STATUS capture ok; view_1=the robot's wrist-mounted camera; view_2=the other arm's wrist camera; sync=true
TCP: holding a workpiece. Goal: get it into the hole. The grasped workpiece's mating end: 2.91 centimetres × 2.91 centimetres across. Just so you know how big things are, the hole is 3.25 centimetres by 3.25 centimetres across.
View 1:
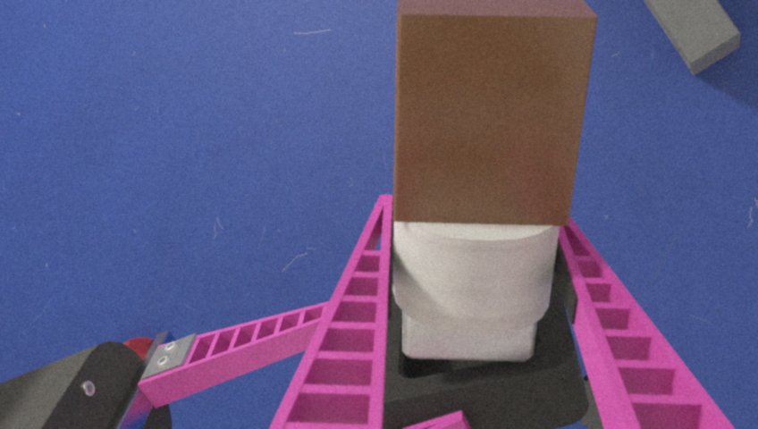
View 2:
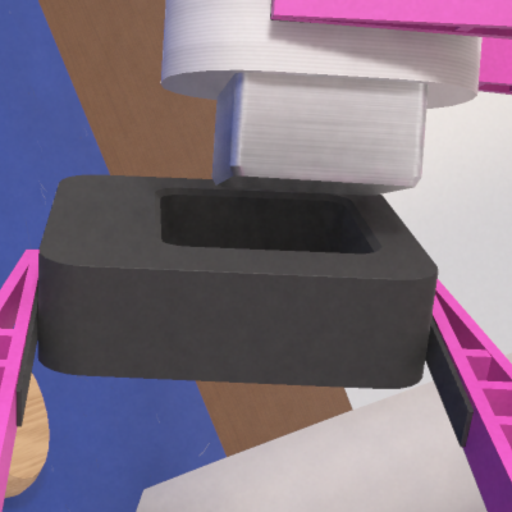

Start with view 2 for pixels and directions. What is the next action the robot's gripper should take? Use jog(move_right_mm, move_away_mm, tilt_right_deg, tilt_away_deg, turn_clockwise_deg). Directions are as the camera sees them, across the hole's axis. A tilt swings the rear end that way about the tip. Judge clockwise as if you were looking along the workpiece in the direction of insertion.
jog(-7.3, -1.6, 1, -18, 1)

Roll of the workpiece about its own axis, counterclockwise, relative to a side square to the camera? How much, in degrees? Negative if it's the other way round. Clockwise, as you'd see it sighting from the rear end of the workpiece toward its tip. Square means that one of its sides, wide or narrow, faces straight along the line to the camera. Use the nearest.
10
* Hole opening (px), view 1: (466, 323)
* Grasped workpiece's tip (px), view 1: (463, 323)
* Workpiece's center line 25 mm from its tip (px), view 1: (470, 231)
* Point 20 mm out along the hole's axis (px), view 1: (444, 256)
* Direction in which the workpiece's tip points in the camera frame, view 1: [-0.01, 0.88, 0.47]
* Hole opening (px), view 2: (260, 217)
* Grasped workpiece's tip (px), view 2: (308, 186)
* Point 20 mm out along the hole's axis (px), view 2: (271, 95)
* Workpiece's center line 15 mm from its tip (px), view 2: (315, 93)
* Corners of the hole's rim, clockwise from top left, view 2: (160, 188), (343, 195), (379, 252), (162, 243)
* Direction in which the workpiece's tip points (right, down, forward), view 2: [-0.06, 1.00, 0.05]
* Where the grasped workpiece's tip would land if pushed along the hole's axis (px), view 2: (305, 218)
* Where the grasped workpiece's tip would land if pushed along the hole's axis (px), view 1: (469, 341)
